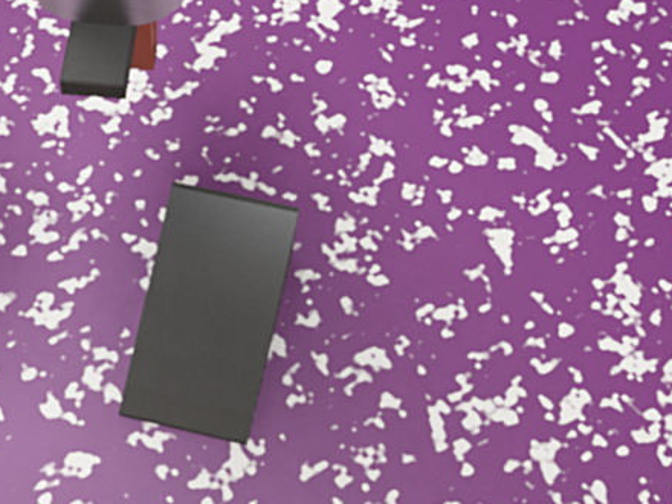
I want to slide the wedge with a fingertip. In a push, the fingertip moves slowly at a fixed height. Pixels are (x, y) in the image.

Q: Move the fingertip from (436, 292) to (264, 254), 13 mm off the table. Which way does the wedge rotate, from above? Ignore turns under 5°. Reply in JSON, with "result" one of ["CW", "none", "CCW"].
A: {"result": "CCW"}
